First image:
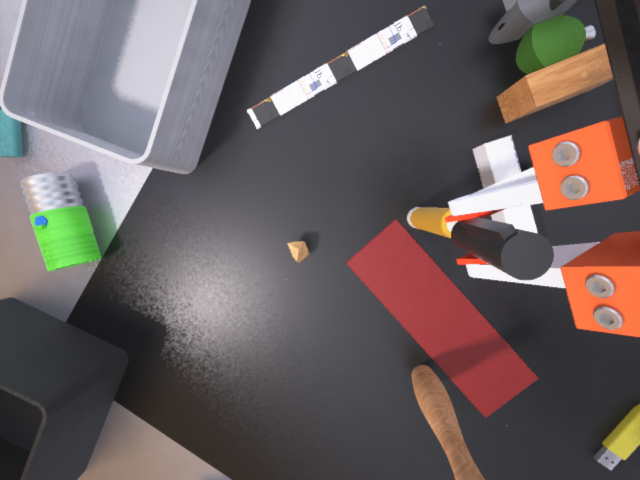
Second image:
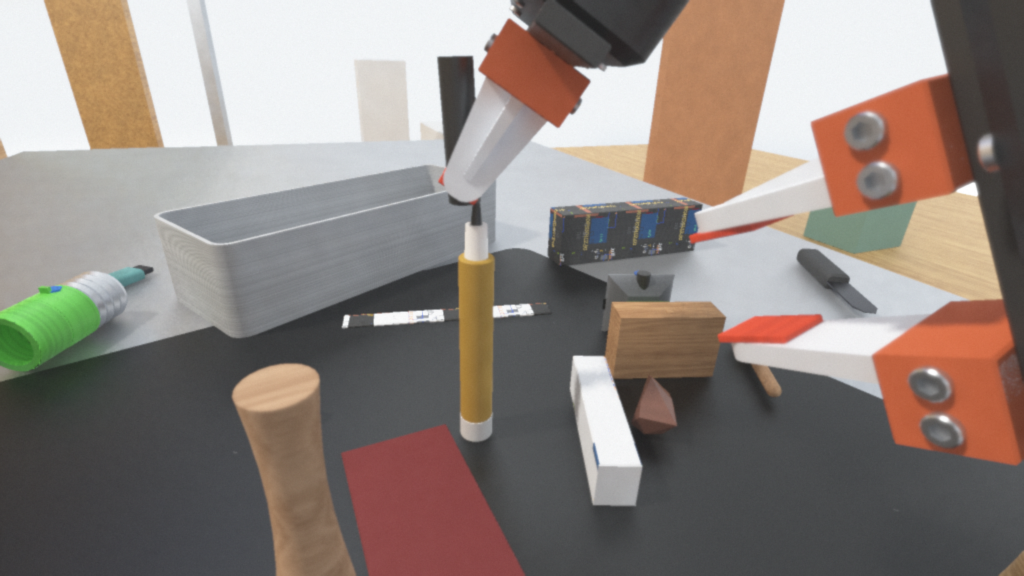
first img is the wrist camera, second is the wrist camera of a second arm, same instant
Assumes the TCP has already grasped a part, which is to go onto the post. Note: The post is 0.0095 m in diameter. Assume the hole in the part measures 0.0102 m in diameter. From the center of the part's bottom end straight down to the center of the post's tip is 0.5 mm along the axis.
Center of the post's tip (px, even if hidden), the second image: (476, 201)
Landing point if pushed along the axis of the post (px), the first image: (466, 233)
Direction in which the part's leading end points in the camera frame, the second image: [0.02, 0.90, 0.44]
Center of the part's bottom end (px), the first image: (466, 233)
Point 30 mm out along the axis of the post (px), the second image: (476, 120)
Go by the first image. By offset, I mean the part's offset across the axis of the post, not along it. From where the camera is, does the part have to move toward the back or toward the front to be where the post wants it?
back
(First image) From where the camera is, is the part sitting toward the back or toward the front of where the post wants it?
front
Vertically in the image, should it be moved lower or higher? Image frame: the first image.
Higher
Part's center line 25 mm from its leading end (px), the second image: (460, 133)
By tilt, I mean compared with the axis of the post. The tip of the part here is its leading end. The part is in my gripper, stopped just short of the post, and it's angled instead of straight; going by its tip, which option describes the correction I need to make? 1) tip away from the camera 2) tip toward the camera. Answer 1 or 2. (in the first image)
2
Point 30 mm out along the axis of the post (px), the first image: (512, 231)
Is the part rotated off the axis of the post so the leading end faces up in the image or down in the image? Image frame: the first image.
Up
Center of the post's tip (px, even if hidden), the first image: (475, 226)
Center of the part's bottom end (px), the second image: (465, 201)
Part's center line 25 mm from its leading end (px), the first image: (490, 242)
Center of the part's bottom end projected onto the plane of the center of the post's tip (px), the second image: (465, 202)
